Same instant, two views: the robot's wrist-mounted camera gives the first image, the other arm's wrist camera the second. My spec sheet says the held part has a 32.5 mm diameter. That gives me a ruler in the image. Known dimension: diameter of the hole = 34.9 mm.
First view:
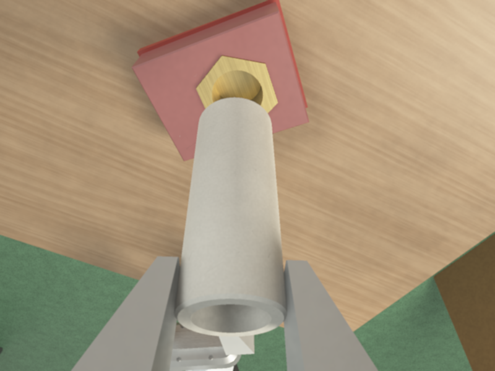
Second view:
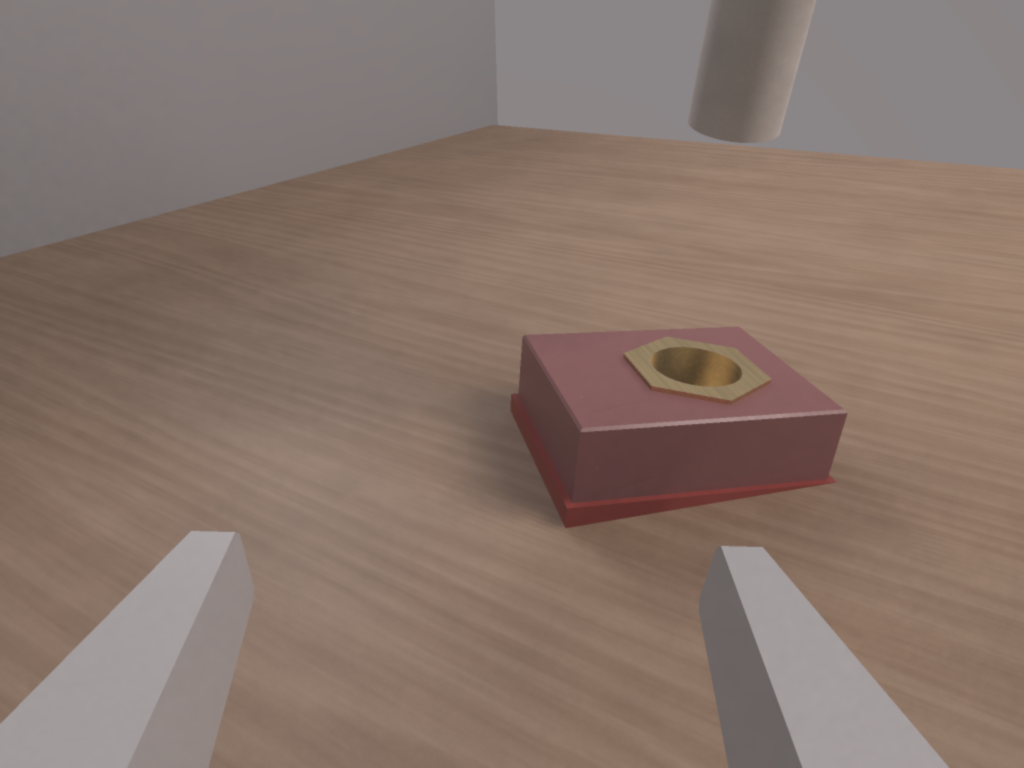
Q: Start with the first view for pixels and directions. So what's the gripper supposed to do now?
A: Tilt the held part's tail end 12° towards the camera, pivoting on its tip. Shift the held part 20.7 mm away from the camera. Then push it straight in.
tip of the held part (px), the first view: [235, 128]
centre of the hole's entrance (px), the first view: [237, 95]
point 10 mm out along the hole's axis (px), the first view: [237, 101]
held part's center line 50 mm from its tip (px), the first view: [233, 220]
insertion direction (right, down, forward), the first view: [-0.01, -0.60, 0.80]
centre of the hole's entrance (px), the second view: [696, 365]
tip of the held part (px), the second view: [733, 125]
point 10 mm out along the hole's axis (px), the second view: [700, 342]
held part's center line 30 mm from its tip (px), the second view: [754, 35]
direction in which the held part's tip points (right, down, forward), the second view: [-0.04, 0.77, 0.64]
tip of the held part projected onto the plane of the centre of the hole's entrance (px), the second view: [692, 344]
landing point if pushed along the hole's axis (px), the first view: [238, 65]
